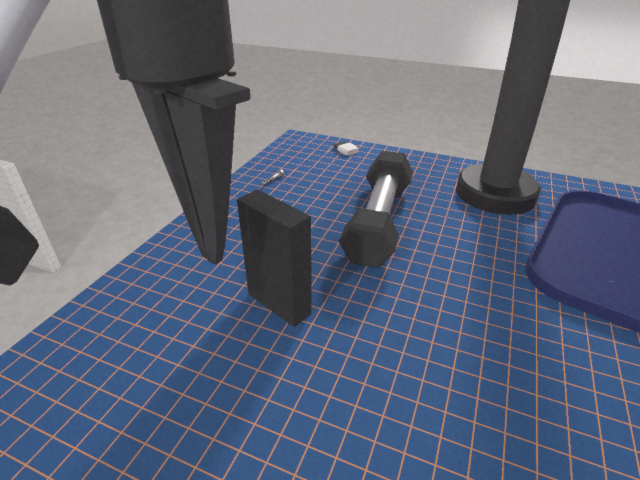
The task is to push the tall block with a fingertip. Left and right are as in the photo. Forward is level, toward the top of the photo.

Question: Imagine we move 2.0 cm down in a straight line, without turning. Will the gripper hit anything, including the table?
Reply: No
